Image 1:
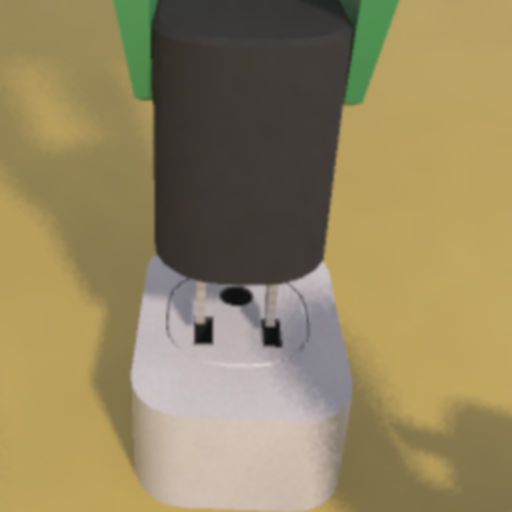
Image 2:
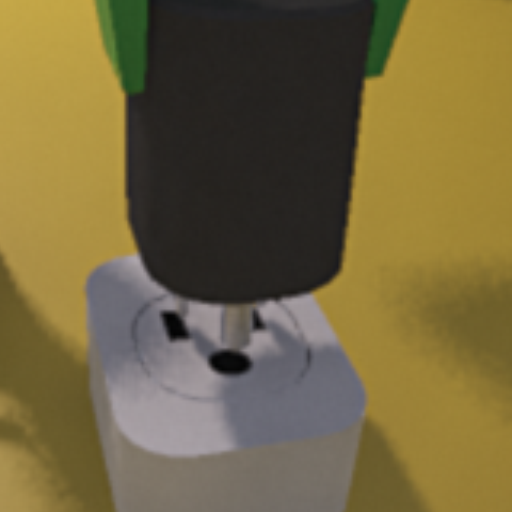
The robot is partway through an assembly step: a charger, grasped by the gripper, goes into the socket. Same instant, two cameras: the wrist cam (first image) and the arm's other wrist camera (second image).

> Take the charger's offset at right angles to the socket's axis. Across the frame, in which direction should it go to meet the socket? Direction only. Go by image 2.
left

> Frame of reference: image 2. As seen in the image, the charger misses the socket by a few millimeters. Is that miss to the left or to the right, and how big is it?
To the right, 0.6 mm
